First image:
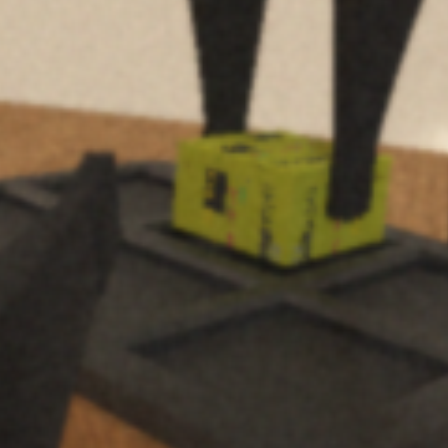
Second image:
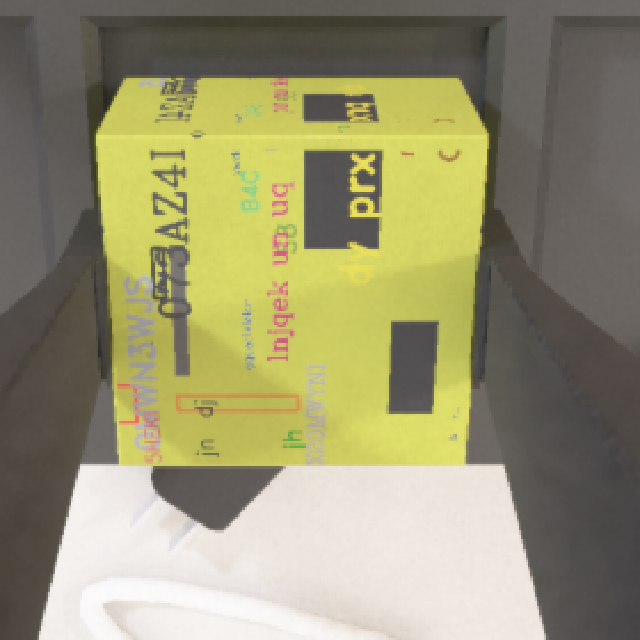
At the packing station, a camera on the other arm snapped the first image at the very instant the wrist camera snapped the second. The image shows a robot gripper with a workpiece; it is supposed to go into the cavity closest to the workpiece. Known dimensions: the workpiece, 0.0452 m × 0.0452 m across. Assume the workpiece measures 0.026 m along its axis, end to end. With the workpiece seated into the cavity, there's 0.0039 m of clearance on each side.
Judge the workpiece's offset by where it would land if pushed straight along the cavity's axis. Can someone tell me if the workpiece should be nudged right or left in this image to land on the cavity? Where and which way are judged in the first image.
It should be nudged left.

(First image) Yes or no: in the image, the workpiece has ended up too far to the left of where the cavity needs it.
No

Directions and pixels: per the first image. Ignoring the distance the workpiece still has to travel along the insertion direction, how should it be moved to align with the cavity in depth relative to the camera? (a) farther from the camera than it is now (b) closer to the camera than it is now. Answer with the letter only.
b
